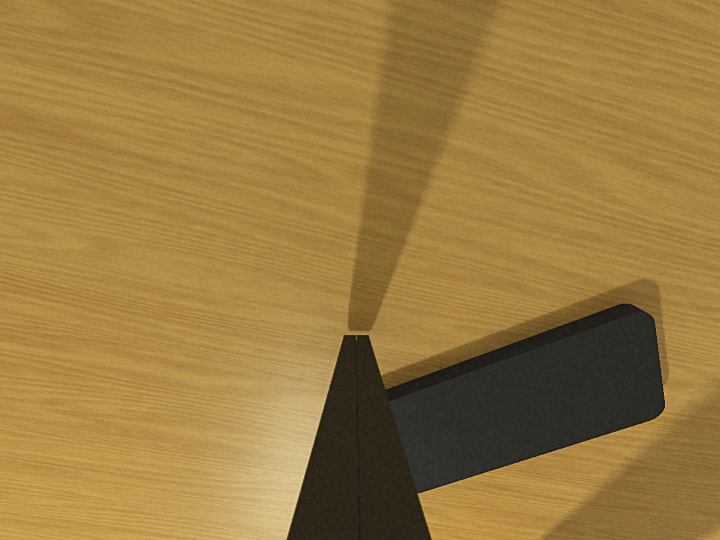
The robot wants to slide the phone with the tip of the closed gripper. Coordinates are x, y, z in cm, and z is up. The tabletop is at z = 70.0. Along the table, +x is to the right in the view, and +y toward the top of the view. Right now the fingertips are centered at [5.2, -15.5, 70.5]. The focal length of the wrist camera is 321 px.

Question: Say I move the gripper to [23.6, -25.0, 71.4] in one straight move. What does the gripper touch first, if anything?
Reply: The phone
